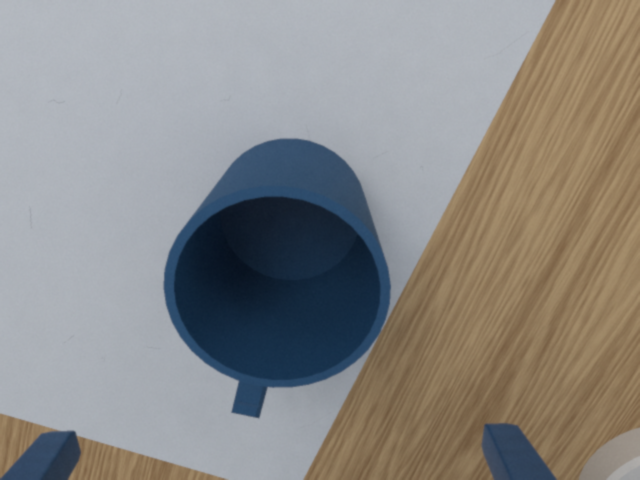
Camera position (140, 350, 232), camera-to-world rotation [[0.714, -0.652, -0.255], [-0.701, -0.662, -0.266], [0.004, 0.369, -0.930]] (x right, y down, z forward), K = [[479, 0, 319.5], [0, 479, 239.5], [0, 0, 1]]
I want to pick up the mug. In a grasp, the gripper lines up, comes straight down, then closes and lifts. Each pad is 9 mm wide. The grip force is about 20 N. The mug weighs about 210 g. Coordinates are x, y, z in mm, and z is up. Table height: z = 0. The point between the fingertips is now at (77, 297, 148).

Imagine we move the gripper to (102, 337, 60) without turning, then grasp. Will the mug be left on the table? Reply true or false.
true
